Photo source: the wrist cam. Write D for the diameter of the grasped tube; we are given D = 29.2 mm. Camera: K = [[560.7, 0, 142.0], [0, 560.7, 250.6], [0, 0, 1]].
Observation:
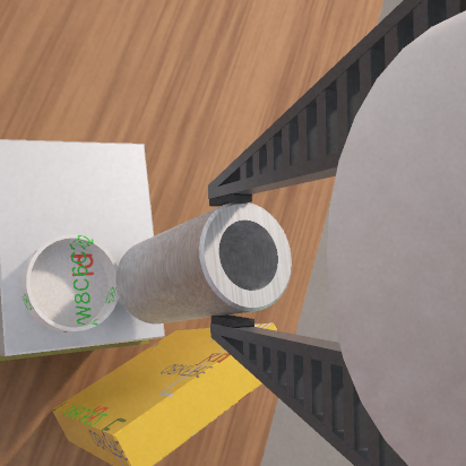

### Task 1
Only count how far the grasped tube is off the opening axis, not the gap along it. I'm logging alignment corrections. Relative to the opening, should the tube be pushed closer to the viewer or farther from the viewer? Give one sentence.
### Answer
It should be pushed closer to the viewer.

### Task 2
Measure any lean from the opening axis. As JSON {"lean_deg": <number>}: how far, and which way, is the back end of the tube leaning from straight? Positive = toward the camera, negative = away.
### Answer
{"lean_deg": -3}
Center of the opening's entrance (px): (75, 282)
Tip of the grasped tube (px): (154, 281)
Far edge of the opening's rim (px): (114, 269)
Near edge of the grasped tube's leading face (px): (118, 294)
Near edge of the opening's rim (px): (32, 296)
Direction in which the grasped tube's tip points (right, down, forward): [-0.43, 0.17, 0.89]
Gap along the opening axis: 5.8 mm
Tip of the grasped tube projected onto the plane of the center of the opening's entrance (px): (148, 283)
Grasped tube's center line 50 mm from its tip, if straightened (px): (229, 260)
